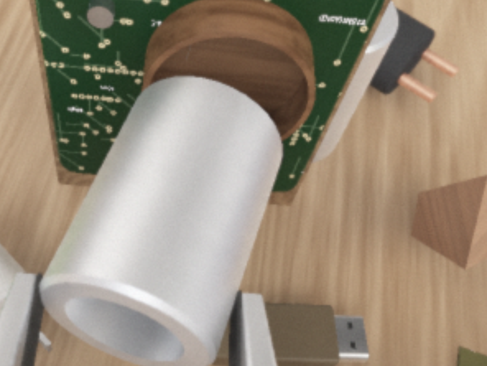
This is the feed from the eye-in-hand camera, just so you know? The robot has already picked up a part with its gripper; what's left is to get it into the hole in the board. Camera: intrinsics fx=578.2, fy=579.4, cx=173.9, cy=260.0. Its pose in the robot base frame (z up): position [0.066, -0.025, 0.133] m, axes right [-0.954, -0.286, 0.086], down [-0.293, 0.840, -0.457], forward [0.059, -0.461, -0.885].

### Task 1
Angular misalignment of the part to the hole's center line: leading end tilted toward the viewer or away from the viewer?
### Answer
Away
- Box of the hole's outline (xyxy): [148, 37, 308, 151]
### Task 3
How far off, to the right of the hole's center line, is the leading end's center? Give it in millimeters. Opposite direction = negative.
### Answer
-5.2
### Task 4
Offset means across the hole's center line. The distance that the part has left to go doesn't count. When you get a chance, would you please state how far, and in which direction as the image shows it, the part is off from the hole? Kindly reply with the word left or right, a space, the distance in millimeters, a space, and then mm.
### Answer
left 5.2 mm
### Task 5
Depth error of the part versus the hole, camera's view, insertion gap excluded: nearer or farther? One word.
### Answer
farther
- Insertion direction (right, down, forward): [0.06, -0.89, 0.46]
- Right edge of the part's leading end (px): (281, 157)
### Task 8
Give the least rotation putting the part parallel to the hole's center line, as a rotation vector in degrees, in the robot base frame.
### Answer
[-1, 0, 16]
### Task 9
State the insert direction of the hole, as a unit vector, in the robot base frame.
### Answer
[0.23, -0.97, 0.00]
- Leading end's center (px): (205, 139)
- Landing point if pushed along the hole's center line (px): (206, 114)
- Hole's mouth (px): (227, 101)
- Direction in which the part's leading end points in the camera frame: [0.33, -0.82, 0.47]
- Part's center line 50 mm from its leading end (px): (131, 312)
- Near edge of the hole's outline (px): (230, 37)
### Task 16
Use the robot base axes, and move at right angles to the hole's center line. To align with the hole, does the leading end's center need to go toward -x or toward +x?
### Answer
-x
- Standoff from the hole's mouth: 8.1 mm
